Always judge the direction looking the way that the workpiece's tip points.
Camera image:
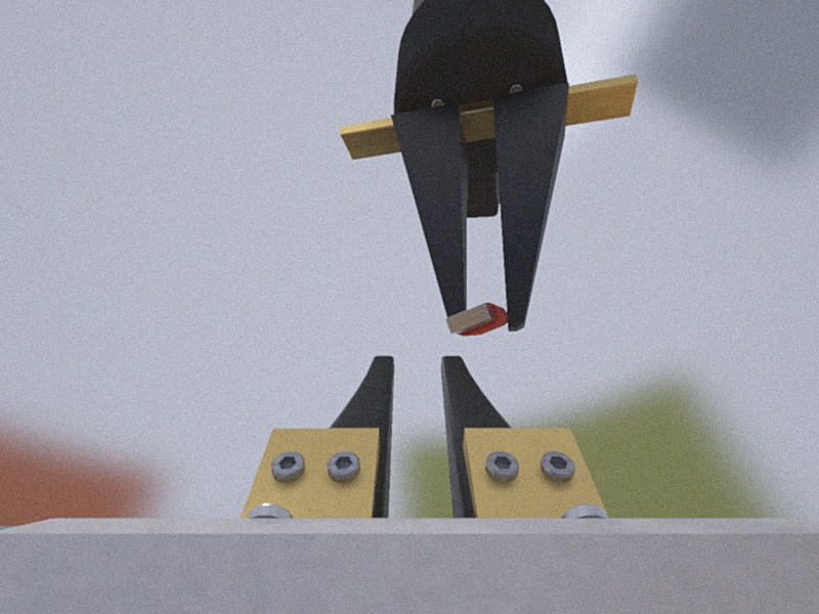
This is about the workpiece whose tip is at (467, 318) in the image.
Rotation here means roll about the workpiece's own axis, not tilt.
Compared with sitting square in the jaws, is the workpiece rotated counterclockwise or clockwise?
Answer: clockwise

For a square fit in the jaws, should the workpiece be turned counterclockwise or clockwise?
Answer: counterclockwise
